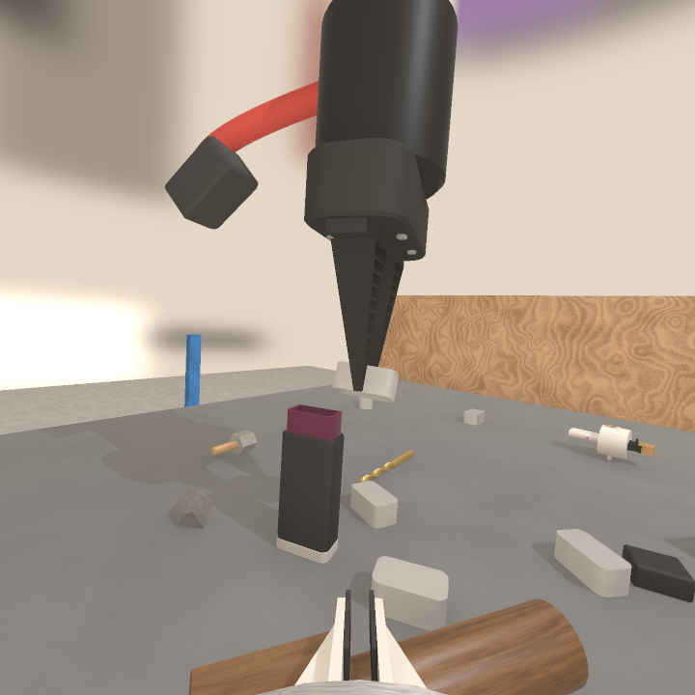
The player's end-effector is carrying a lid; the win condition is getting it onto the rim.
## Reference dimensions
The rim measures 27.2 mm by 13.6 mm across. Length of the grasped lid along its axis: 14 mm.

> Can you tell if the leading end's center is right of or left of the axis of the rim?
Right

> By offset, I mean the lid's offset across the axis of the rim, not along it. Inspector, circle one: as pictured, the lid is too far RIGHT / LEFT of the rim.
Right

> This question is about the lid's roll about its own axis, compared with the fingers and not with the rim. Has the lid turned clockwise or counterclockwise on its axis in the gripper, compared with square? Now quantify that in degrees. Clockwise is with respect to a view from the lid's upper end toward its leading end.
Clockwise, 1°

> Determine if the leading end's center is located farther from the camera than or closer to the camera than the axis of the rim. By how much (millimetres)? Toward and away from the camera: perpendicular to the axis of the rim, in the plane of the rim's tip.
Farther, 1 mm

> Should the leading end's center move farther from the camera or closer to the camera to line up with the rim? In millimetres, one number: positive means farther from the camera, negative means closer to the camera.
-1

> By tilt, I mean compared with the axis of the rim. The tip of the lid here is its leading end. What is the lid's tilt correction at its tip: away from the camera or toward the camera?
The tip needs 19° away from the camera.

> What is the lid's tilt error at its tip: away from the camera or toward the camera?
The tip is off by 19° toward the camera.

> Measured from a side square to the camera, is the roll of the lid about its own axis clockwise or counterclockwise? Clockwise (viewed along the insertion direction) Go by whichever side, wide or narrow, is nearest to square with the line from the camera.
Clockwise

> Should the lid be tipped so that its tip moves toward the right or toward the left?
Its tip should move toward the right.
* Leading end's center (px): (362, 395)
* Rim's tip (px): (314, 410)
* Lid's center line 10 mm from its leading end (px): (366, 377)
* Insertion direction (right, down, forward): [-0.06, 1.00, 0.07]
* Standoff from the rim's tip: 10 mm
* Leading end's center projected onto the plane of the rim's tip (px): (361, 412)
